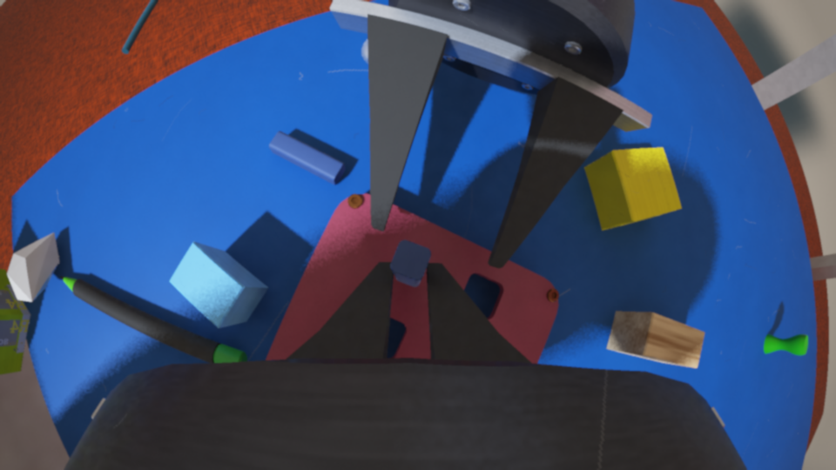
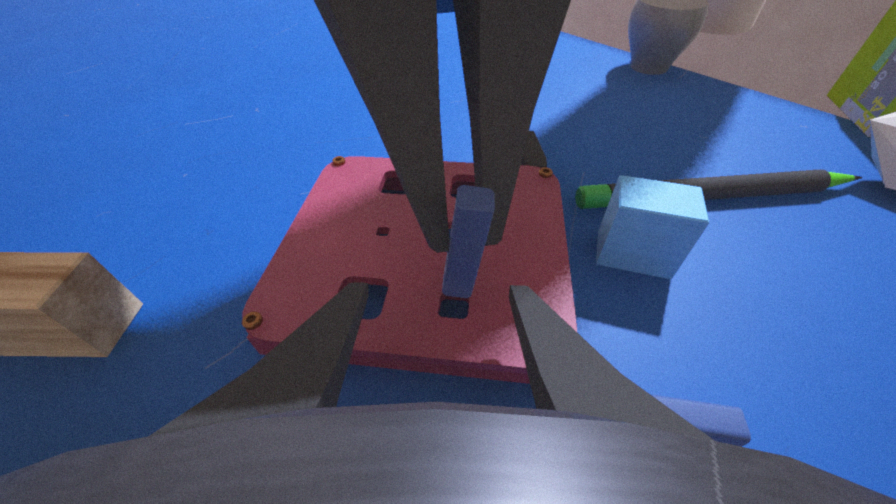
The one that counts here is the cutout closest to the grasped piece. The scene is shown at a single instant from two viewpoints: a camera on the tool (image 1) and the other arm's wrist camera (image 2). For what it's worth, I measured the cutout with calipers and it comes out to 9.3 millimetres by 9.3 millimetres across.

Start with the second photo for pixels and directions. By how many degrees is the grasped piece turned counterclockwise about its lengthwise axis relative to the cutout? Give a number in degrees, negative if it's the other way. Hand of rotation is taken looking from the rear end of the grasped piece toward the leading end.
3

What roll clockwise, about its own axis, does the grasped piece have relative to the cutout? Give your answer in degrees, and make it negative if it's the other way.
-3

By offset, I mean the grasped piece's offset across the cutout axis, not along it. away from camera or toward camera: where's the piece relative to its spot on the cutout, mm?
away from camera, 3.5 mm

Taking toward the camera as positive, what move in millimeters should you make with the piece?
3.5 mm

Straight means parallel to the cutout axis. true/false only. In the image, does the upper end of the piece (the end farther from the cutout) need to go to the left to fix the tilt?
true

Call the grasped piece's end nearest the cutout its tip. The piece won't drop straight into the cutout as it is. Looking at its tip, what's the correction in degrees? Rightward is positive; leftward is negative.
+7°

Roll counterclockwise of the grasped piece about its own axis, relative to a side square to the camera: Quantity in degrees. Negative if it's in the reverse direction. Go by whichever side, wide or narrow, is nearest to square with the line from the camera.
7

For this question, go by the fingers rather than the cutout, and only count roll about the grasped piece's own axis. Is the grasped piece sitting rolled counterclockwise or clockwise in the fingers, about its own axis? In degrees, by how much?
Clockwise, 20 degrees

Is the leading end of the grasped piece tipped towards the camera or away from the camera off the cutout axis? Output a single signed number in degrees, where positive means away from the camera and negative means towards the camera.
0
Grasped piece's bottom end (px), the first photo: x=410, y=272
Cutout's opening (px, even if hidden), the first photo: x=414, y=265
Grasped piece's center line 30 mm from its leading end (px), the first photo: x=410, y=261
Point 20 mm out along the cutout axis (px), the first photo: x=422, y=260
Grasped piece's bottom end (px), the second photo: x=457, y=285
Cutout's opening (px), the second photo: x=453, y=305
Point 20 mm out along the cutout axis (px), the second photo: x=453, y=262
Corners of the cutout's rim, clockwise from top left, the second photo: x=440, y=291, x=470, y=294, x=467, y=319, x=436, y=316
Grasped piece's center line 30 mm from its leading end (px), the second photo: x=473, y=211
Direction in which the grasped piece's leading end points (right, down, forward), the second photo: [-0.11, 0.67, 0.74]
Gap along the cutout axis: 5.6 mm
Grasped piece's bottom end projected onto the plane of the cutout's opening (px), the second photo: x=457, y=296
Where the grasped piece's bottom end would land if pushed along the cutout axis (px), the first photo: x=408, y=273
